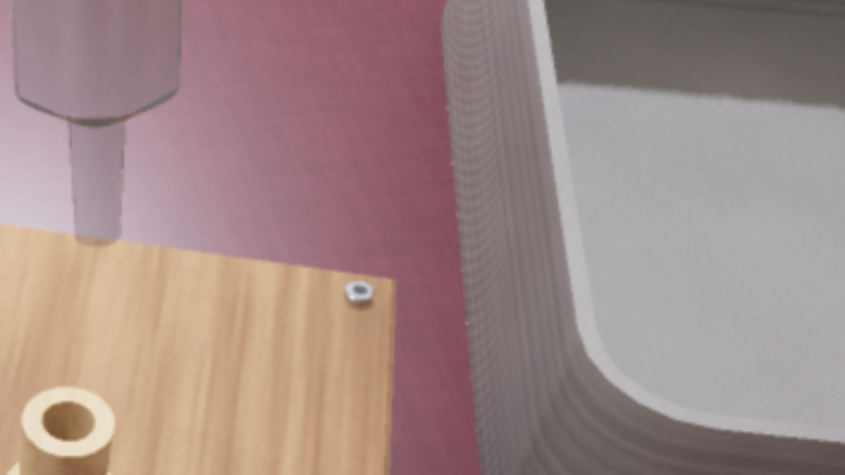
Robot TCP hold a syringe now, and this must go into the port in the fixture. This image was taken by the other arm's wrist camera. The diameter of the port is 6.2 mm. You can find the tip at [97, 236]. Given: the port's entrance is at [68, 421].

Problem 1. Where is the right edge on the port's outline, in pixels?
[95, 424]
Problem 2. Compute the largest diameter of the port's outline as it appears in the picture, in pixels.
55
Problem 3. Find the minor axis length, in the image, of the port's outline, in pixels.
41
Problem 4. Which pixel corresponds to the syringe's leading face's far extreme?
[99, 226]
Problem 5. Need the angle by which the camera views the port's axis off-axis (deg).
41.5
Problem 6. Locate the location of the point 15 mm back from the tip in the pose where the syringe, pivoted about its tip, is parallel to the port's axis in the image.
[111, 114]
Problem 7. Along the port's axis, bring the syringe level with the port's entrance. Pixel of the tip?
[78, 414]
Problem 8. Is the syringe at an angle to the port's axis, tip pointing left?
No
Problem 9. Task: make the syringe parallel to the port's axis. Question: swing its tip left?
Yes
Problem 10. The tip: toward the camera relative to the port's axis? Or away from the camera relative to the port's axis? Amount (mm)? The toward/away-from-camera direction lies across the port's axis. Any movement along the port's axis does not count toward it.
1 mm away
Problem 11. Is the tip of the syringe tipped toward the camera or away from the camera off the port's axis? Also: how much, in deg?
14.4° toward
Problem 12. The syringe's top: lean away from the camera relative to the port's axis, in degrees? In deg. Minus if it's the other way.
14.4
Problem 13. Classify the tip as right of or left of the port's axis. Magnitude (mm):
1 mm right
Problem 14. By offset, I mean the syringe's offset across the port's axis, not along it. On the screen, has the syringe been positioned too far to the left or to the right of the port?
It has been positioned too far to the right.
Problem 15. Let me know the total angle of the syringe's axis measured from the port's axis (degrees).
15.5
